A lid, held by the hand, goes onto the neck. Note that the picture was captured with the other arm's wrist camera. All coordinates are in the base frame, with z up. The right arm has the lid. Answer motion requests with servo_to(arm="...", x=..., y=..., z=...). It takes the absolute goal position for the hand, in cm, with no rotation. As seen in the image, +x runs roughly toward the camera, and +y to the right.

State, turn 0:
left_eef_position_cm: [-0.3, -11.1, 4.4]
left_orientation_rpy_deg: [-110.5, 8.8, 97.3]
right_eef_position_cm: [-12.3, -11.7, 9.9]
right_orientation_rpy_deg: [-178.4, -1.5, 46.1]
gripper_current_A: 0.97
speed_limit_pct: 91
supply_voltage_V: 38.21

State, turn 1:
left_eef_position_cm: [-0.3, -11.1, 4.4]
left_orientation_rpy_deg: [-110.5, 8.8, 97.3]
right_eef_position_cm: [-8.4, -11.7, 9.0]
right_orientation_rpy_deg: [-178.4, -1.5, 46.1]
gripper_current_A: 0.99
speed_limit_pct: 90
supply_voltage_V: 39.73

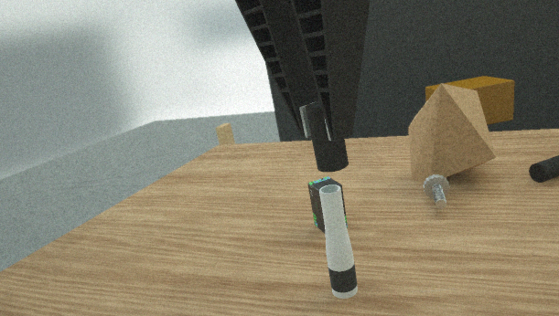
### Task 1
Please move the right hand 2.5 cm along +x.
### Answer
servo_to(arm="right", x=-5.9, y=-11.7, z=9.0)
